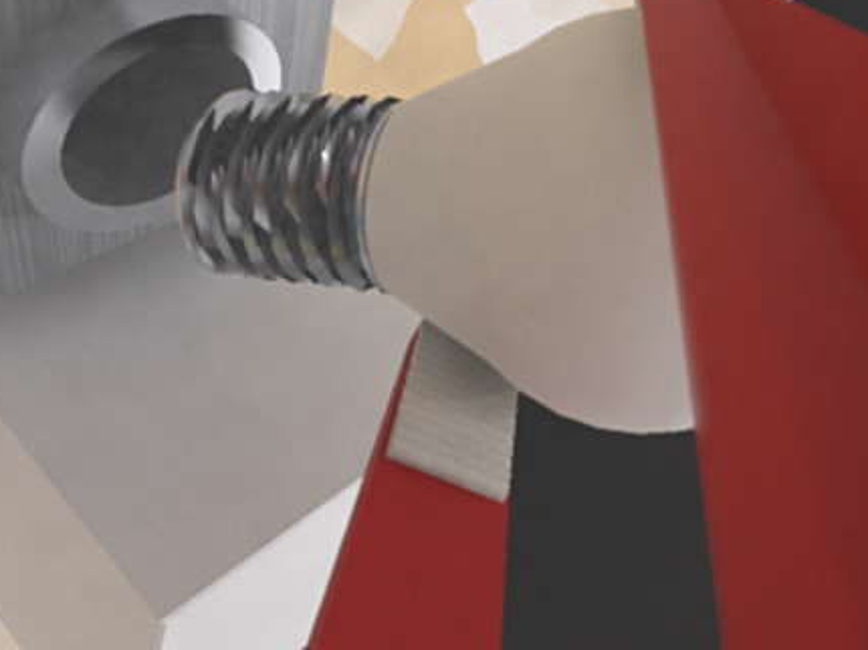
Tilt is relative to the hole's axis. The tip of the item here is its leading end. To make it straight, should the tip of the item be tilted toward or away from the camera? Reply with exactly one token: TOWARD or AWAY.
TOWARD

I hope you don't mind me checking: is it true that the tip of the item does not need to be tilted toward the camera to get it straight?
No

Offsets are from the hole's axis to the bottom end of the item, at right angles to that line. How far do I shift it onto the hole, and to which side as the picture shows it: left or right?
1.3 mm to the left

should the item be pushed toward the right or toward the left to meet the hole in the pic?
toward the left

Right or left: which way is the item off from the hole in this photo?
It's off to the right.

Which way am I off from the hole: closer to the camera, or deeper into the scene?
Deeper into the scene.

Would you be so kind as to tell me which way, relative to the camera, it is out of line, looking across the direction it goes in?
Away from the camera

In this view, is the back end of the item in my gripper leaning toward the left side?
No

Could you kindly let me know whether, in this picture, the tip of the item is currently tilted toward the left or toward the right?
The tip is tilted toward the left.
